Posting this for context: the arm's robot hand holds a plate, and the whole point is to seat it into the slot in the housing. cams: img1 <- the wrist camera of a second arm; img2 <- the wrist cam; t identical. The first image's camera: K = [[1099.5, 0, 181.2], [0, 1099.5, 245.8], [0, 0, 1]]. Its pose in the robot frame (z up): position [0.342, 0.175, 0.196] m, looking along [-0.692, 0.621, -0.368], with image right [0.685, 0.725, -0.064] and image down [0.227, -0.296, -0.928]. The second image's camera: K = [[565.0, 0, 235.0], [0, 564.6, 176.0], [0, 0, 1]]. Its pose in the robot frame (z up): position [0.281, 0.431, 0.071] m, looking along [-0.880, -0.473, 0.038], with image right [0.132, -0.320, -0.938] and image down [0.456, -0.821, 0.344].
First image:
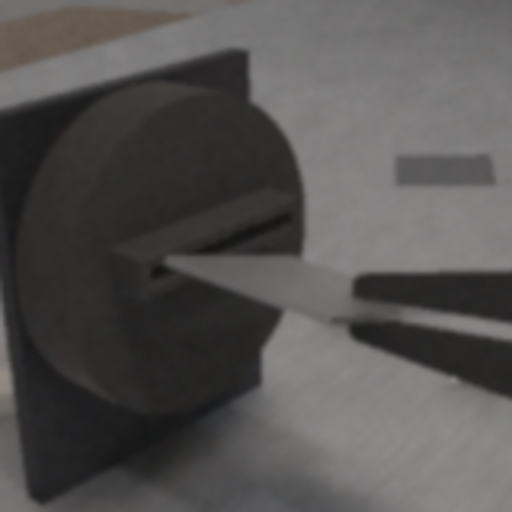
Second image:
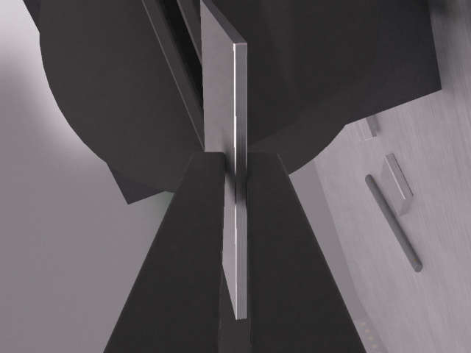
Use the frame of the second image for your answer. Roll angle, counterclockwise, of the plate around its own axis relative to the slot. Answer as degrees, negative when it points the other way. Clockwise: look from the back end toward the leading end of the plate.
-19
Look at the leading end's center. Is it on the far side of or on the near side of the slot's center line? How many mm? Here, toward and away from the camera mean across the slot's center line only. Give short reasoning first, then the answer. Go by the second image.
The second image: leading end at (207, 106), slot at (196, 75)
The first image: leading end at (233, 260), slot at (225, 245)
Let g be the gap along the axis, d the offset away from the second image's camera, and s the offset to the right in the second image
s ≈ 0.9 mm
In the second image it looks 8.5 mm out along the axis: 0.3 g + 0.95 d - 0.01 s = 8.5
In the first image it looks 3.1 mm out along the axis: 0.75 g - 0.61 d + 0.25 s = 3.1
Solving: g = 8.8 mm, d = 6.2 mm
=> Far side, 6.2 mm
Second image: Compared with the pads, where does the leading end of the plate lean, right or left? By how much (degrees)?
Left, 9 deg
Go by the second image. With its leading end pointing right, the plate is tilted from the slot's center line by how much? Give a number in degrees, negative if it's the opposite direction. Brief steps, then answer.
Leading end at (207, 106)
50 mm back along its center line: (237, 187)
If it were straight, that would be at (230, 197)
The difference has a component of 8.7 px right
At about 5.29 px/mm, that's 8.7 / 5.29 = 1.6 mm
Its back end leans asin(1.6 / 50) = 2° that way, so its leading end points left
=> -2
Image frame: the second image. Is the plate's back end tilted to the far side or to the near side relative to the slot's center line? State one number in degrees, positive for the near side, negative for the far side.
2
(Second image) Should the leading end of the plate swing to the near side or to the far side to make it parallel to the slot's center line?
Near side
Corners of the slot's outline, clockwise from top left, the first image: (151, 269), (291, 211), (292, 224), (152, 284)
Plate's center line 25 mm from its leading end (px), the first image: (302, 284)
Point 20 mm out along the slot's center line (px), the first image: (277, 262)
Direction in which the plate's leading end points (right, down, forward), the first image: [-0.71, -0.25, 0.66]
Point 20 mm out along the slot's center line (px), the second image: (202, 99)
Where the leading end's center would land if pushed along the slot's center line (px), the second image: (204, 95)
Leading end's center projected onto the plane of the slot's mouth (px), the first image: (210, 252)
